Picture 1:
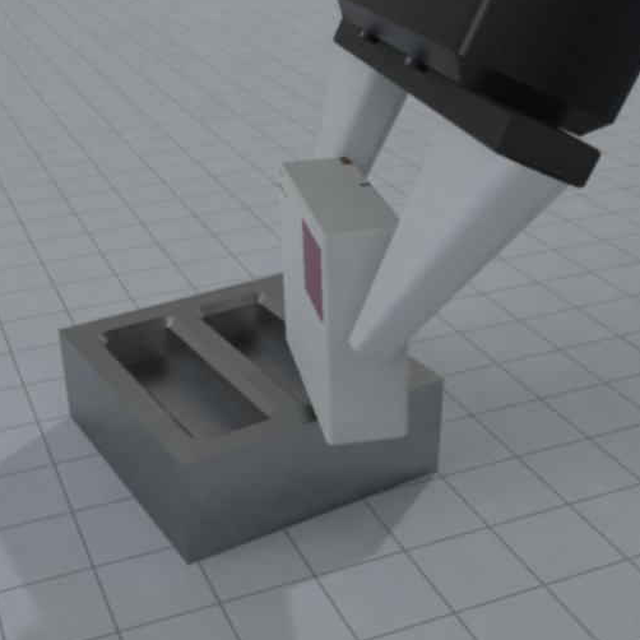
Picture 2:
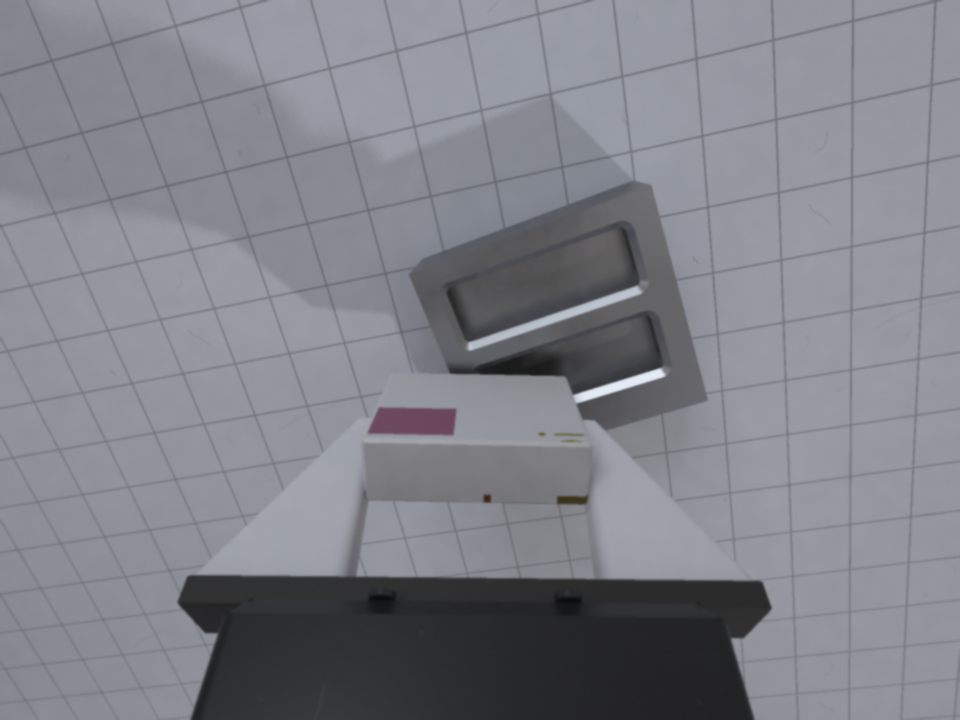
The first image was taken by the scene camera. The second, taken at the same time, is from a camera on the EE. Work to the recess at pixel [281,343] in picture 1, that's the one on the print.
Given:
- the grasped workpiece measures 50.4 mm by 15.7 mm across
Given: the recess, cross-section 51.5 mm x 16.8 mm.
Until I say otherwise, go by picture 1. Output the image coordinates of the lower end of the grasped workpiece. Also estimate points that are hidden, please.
(341, 384)
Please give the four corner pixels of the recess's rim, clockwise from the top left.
(199, 310), (258, 295), (374, 380), (308, 401)
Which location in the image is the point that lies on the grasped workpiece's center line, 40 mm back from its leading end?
(337, 200)
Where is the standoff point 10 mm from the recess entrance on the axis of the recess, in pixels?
(280, 304)
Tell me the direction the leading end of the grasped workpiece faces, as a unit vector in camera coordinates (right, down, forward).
[0.05, 0.90, 0.44]
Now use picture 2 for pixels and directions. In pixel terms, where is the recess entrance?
(570, 371)
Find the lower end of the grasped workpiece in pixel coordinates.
(478, 399)
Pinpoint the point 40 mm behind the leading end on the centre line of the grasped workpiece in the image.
(476, 469)
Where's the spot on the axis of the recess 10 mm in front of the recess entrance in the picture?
(573, 384)
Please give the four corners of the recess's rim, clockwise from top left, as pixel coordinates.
(476, 372), (651, 315), (666, 369), (496, 421)
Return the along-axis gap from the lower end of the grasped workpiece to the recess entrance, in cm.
0.3 cm
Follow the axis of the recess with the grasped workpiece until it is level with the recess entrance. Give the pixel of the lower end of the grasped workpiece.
(478, 395)
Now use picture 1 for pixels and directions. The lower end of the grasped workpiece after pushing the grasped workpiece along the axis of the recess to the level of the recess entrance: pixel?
(341, 396)
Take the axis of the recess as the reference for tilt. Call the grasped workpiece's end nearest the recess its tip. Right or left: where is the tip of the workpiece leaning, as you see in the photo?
right
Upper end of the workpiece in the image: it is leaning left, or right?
left
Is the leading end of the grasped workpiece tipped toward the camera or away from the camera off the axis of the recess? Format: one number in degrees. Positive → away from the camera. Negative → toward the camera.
-3
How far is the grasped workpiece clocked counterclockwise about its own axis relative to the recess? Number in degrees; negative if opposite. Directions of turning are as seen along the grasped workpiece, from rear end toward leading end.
-22
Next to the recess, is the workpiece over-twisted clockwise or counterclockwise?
clockwise
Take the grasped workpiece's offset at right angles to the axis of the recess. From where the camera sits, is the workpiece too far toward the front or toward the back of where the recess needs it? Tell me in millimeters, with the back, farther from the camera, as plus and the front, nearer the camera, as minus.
-24 mm
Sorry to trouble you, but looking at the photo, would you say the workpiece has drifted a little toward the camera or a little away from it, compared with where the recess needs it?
toward
